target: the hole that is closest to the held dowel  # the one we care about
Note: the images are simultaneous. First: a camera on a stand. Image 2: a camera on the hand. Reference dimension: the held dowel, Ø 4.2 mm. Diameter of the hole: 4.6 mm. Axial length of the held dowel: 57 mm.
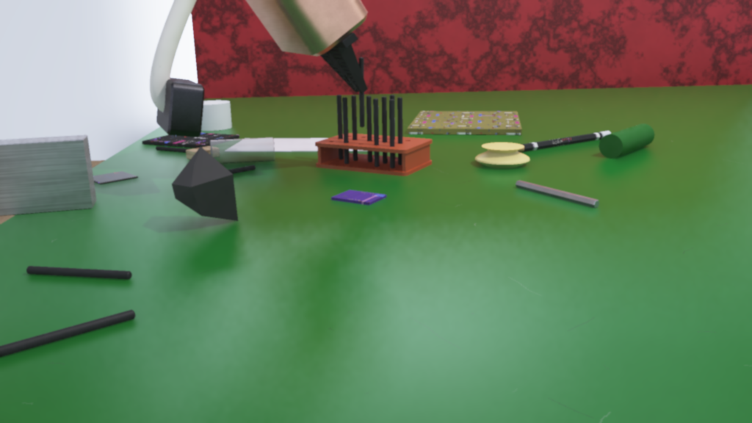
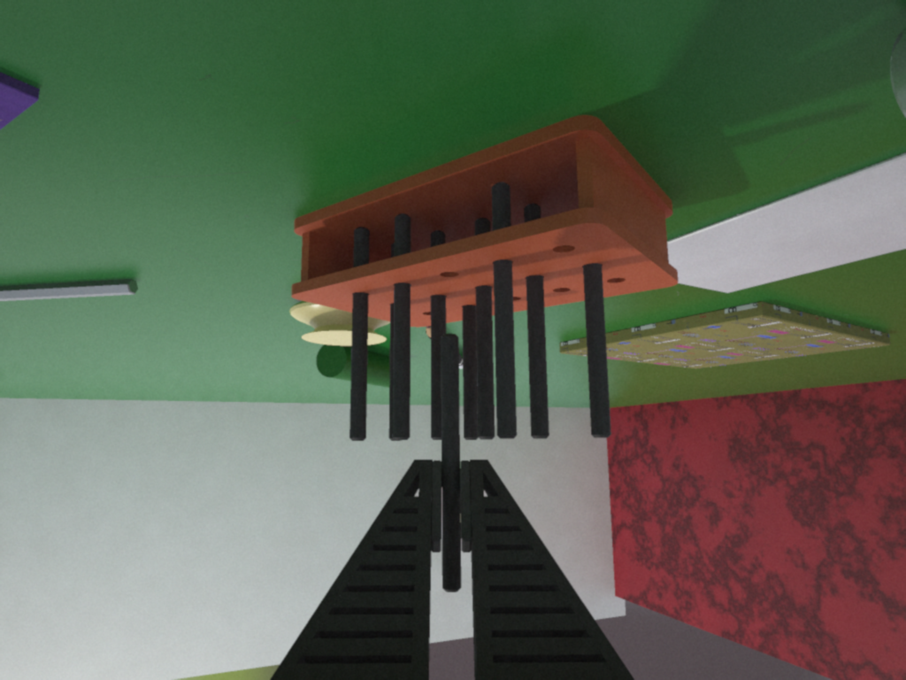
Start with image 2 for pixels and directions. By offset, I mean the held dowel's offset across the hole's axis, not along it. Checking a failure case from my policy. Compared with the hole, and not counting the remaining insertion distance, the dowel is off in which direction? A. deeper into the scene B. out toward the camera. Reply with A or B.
A

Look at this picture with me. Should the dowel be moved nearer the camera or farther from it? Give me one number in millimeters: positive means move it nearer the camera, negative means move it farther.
+1.3 mm

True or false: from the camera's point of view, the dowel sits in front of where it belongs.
False
